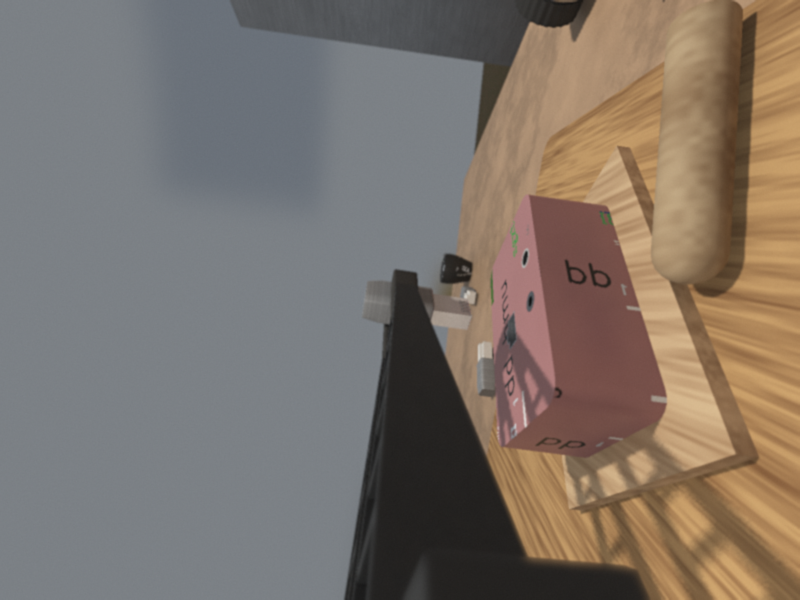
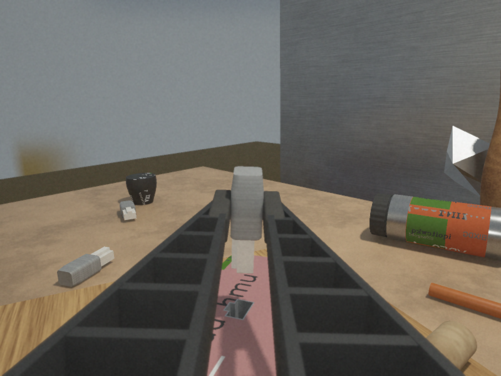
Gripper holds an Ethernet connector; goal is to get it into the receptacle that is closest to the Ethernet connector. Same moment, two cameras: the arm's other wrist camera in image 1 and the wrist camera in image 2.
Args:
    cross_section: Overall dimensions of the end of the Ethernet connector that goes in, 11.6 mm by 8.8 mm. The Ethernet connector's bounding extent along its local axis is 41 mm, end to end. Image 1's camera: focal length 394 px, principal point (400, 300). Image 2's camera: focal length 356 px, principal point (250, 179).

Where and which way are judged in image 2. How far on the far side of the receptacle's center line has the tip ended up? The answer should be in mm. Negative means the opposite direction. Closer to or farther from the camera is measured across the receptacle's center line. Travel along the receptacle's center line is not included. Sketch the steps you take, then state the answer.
Image 2: tip at (245, 266), receptacle at (240, 309)
Image 1: tip at (467, 314), receptacle at (512, 330)
Let g be the gap along the axis, d the offset away from image 2's camera, and s the offset to the right in image 2
s ≈ 2.6 mm
In image 2 it looks 16.5 mm out along the axis: 0.84 g + 0.55 d - 0.01 s = 16.5
In image 1 it looks -4.0 mm across the axis (down is positive): -0.55 d - 0.83 s = -4.0
Solving: g = 17.5 mm, d = 3.3 mm
So: +3.3
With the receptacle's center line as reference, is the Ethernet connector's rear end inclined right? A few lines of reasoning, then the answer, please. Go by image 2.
Tip at (245, 266)
30 mm back along its center line: (247, 197)
If it were straight, that would be at (243, 195)
The difference has a component of 4.0 px right
At about 2.57 px/mm, that's 4.0 / 2.57 = 1.6 mm
Its rear end leans asin(1.6 / 30) = 3° that way, so its tip points left
So: Yes
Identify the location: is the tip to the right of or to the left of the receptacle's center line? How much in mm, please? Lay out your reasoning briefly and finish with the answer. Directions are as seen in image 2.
Tip at (245, 266), receptacle at (240, 309)
Gap along the axis ≈ 17.6 mm
Pushed straight in, it lands at (246, 304)
Its miss has a component of 6.3 px right
Scale that way ≈ 2.39 px/mm
Offset = 6.3 / 2.39 = 2.6 mm
So: Right, 2.6 mm
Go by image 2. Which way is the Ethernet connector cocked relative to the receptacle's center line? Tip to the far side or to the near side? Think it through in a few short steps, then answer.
If it were straight, the Ethernet connector would be seen about 63° from end-on
It's seen about 59° from end-on
Its rear end leans 63 - 59 = 4° to the near side, so its tip points to the far side
So: Far side
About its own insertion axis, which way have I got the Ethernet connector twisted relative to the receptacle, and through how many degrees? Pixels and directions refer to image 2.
Counterclockwise, through 21 degrees.
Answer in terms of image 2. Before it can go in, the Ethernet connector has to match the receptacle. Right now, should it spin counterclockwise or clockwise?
clockwise
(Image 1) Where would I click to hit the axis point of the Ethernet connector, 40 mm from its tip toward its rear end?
(366, 299)
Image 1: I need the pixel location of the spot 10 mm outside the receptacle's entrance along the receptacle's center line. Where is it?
(486, 327)
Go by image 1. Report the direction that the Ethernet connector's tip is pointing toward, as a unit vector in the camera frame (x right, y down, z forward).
[0.98, 0.15, 0.10]
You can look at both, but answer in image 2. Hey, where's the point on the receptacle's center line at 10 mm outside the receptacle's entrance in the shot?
(239, 287)
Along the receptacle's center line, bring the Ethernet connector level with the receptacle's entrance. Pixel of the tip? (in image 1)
(512, 320)
